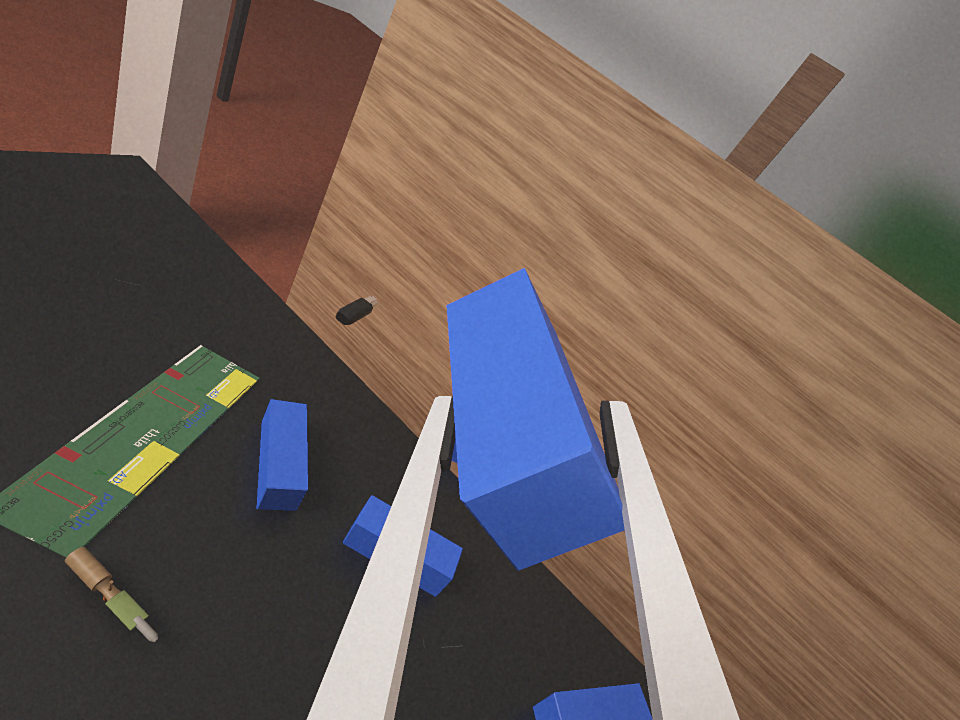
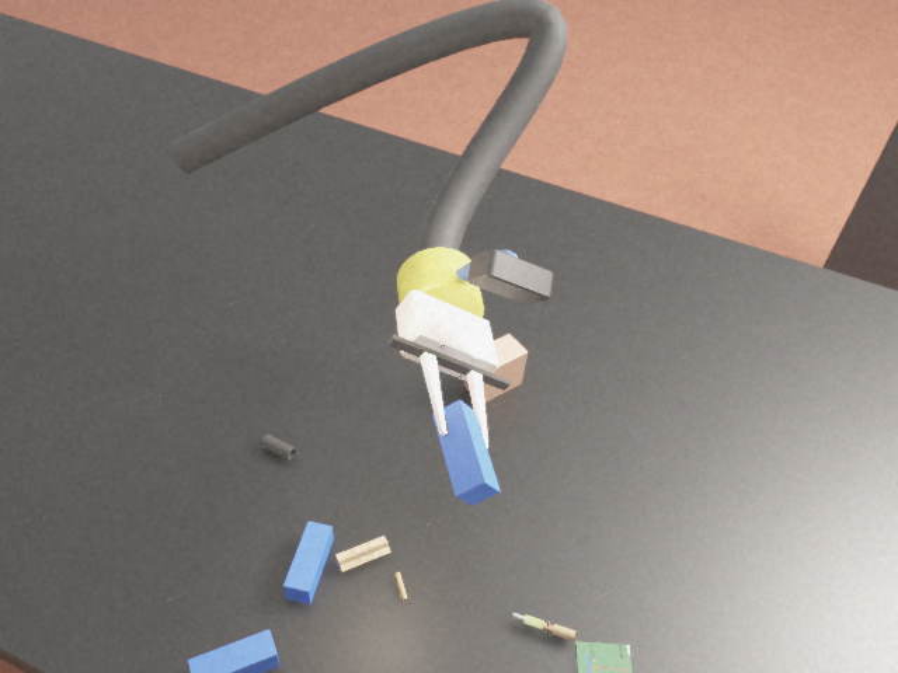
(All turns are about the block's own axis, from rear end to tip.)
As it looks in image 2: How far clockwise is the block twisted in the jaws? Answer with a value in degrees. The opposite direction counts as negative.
24
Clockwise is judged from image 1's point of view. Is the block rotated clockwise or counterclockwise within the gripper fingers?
counterclockwise
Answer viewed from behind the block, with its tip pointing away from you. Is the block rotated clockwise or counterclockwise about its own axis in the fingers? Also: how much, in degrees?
counterclockwise, 24°
